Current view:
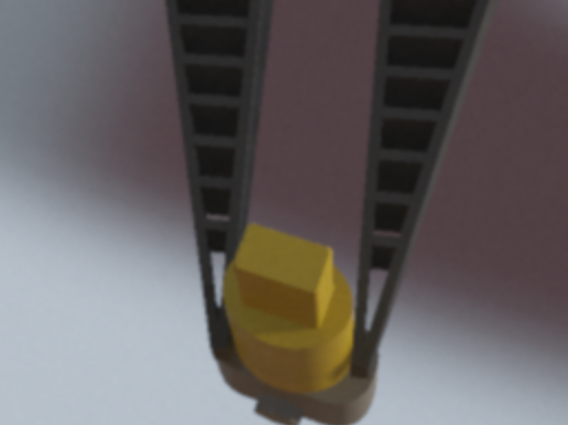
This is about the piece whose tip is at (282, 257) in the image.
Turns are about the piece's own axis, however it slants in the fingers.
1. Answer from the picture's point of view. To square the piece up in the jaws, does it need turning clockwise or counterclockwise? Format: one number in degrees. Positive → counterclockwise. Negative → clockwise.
13

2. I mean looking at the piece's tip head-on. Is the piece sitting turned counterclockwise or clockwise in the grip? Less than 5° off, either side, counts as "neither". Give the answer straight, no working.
clockwise

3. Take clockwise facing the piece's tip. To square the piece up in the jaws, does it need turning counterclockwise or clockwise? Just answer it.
counterclockwise
